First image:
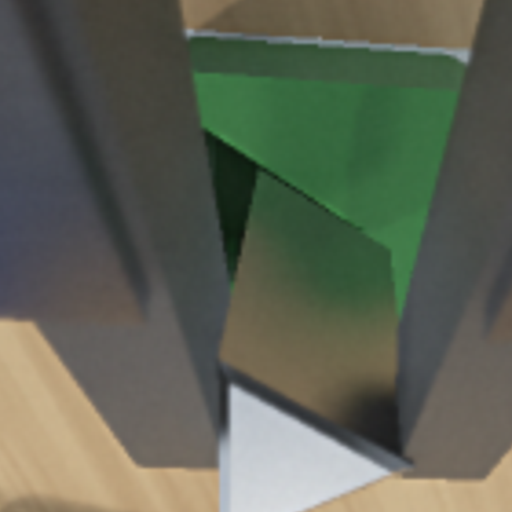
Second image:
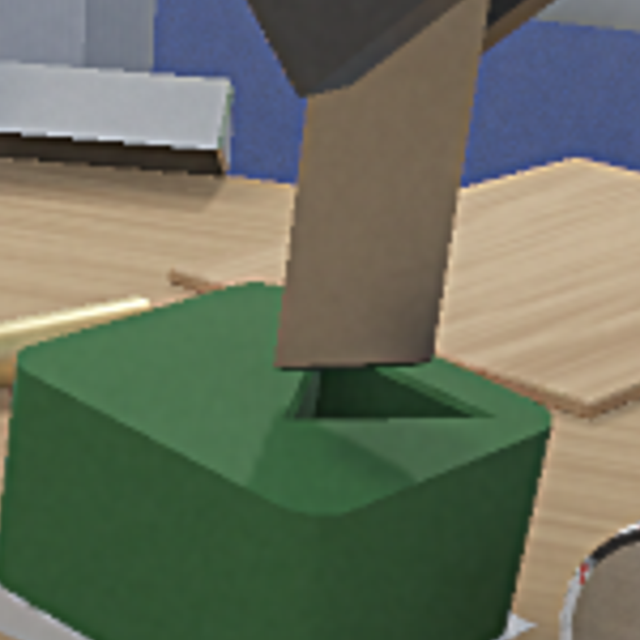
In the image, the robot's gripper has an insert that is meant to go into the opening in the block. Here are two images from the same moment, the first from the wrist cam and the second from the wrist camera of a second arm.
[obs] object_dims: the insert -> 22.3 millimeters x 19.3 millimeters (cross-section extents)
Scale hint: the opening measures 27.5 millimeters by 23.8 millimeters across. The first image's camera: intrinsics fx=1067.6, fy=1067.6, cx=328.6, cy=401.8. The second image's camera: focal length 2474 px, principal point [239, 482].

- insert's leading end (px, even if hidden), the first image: [302, 242]
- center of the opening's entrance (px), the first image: [249, 220]
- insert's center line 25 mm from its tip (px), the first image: [296, 314]
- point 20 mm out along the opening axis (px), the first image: [238, 265]
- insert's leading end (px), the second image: [334, 353]
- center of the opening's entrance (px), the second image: [367, 389]
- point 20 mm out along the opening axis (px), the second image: [393, 251]
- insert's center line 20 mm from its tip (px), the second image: [354, 208]
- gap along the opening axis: 7.1 mm
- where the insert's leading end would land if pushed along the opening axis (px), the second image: [325, 402]
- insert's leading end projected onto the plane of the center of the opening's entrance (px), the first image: [303, 227]

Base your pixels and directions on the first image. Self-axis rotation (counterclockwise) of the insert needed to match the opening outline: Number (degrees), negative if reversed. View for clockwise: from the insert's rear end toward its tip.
-1

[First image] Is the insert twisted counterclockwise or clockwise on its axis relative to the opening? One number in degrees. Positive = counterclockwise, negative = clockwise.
1

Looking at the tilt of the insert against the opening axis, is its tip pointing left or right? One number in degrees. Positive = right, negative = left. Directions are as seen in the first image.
0

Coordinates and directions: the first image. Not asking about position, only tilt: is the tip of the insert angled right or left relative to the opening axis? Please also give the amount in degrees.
0°

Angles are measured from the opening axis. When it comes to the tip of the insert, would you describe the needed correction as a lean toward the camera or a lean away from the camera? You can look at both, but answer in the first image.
Away

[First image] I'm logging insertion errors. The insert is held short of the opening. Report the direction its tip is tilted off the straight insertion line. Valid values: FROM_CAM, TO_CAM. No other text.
TO_CAM

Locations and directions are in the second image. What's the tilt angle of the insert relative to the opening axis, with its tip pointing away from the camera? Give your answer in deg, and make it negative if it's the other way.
-1
